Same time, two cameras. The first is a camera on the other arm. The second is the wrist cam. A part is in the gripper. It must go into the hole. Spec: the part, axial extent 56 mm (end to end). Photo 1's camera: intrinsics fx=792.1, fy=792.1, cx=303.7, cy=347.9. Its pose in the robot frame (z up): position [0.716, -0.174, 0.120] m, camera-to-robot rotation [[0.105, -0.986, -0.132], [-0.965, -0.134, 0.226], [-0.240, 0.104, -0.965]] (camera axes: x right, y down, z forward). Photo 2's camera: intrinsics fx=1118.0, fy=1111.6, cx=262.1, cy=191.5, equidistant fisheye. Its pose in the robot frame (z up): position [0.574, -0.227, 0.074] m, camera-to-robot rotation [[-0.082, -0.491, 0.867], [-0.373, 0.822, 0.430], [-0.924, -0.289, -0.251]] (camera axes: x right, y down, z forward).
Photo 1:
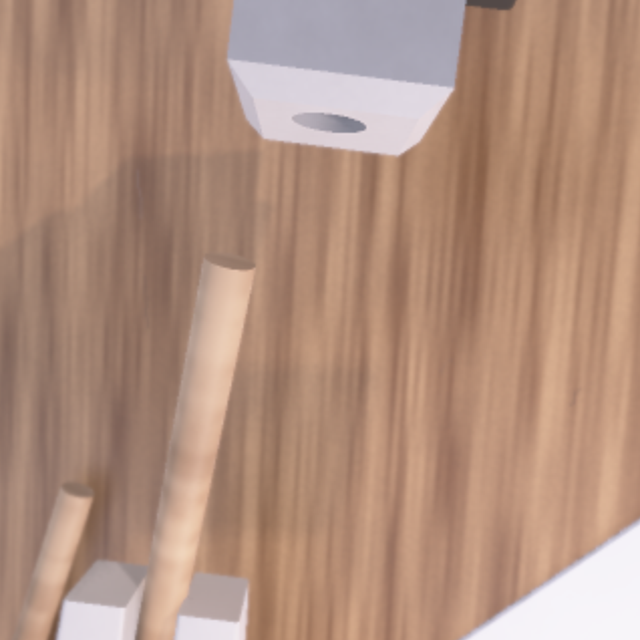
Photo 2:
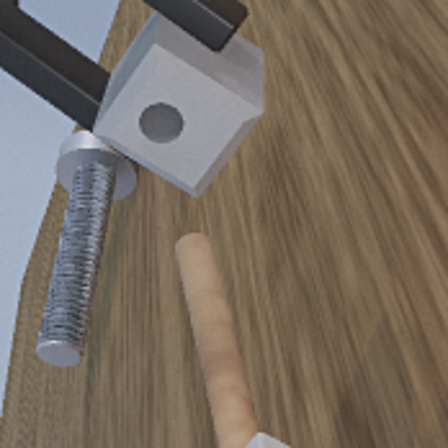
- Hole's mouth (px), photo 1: (329,123)
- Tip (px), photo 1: (230,261)
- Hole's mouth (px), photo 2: (161,123)
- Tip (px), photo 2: (193,246)
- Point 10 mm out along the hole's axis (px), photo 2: (155,151)
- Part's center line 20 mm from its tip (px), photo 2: (218,351)
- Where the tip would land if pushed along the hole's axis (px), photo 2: (198,205)
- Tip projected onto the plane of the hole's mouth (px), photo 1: (244,140)
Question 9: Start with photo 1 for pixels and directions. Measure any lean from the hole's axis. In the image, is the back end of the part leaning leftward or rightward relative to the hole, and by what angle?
Leftward, 5°
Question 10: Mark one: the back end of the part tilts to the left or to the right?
left
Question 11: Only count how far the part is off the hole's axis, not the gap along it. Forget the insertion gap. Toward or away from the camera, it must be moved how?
Toward the camera
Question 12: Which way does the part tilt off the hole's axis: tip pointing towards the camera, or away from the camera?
Towards
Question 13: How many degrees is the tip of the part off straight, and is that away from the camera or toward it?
20°, toward the camera
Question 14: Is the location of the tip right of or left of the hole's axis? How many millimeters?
7.9 mm left
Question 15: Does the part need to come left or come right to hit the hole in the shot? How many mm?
Right, 7.9 mm
